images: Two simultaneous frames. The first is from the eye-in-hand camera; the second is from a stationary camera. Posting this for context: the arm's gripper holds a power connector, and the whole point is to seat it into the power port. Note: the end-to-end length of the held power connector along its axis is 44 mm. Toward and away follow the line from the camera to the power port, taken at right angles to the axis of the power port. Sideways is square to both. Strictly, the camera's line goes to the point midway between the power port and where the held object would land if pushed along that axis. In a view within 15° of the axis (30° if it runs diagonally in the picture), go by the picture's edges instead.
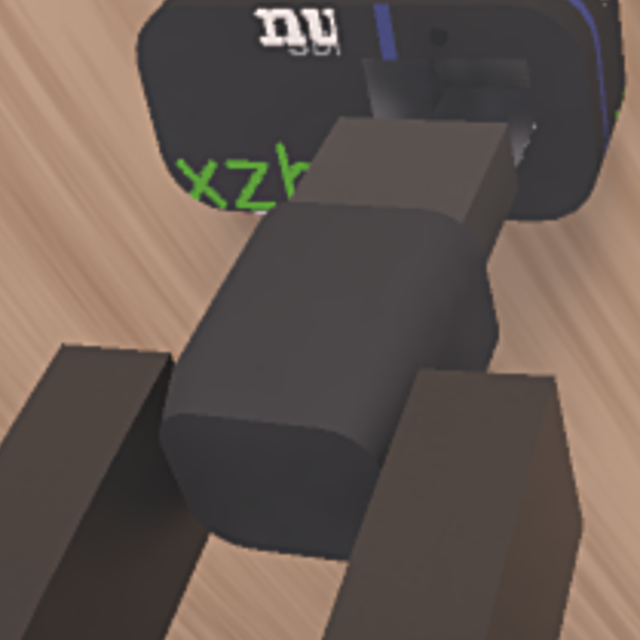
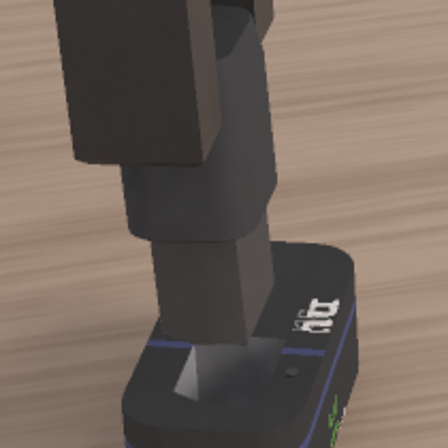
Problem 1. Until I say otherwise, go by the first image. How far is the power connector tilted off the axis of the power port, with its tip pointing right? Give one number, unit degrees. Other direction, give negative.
+0.3

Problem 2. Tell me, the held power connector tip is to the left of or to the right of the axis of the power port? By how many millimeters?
right, 1.1 mm

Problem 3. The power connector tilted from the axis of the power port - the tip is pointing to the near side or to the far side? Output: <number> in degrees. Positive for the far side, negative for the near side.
-3.4

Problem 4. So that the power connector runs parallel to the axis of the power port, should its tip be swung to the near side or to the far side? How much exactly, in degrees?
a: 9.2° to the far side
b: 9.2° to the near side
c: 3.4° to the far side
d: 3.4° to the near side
c
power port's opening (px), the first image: (451, 114)
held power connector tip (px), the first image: (433, 172)
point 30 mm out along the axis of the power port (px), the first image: (367, 282)
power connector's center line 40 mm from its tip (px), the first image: (297, 455)
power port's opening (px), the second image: (228, 370)
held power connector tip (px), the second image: (217, 313)
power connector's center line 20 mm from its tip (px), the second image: (202, 190)
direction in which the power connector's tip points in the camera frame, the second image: [0.04, 0.89, 0.45]
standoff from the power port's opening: 10.2 mm
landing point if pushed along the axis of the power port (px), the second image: (221, 372)
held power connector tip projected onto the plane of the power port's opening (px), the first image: (459, 120)

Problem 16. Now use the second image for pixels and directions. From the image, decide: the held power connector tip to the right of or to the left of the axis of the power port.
left

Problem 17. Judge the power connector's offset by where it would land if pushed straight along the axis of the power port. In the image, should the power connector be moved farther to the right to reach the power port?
Yes
